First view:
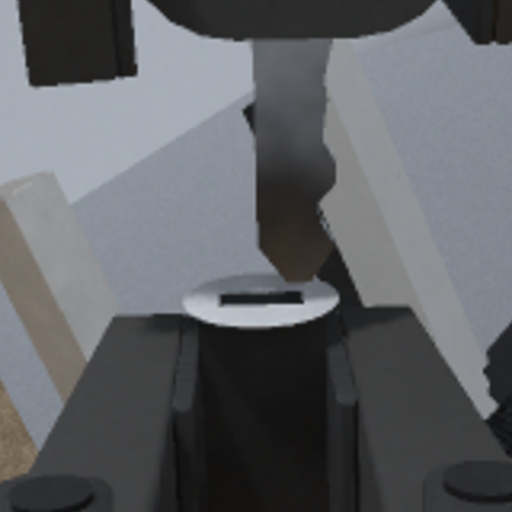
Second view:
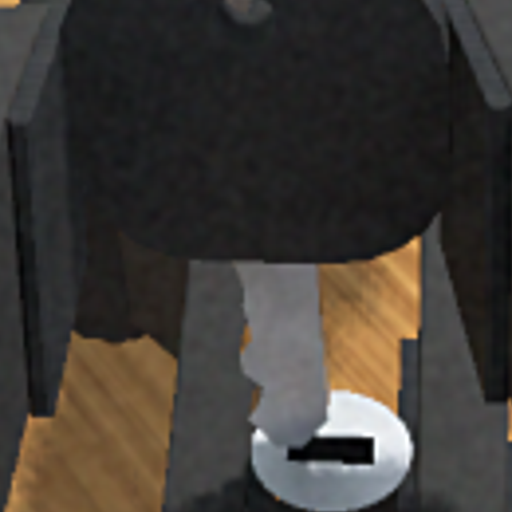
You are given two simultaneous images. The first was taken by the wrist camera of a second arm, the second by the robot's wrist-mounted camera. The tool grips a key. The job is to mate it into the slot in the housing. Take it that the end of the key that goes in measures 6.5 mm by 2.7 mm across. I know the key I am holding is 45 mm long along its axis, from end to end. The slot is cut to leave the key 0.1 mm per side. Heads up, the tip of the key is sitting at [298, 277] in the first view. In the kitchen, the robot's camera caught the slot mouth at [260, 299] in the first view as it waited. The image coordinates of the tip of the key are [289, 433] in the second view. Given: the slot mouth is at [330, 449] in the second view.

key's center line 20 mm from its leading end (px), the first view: [295, 25]
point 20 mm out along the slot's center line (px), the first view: [251, 50]
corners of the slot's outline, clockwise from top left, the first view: [219, 294], [301, 291], [303, 304], [218, 307]
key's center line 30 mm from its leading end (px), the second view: [260, 124]
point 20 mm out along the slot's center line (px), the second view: [320, 248]
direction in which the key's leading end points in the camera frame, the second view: [0.09, 0.86, 0.50]
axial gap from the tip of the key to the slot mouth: 1.7 mm
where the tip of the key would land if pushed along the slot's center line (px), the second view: [291, 449]
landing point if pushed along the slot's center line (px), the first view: [299, 296]

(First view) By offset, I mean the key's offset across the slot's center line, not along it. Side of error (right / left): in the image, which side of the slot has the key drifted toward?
Right

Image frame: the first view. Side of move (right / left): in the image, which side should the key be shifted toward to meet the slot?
Left

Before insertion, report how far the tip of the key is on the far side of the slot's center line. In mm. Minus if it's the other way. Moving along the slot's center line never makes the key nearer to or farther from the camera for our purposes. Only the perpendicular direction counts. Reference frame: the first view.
0.2

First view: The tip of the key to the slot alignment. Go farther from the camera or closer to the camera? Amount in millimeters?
closer, 0.2 mm
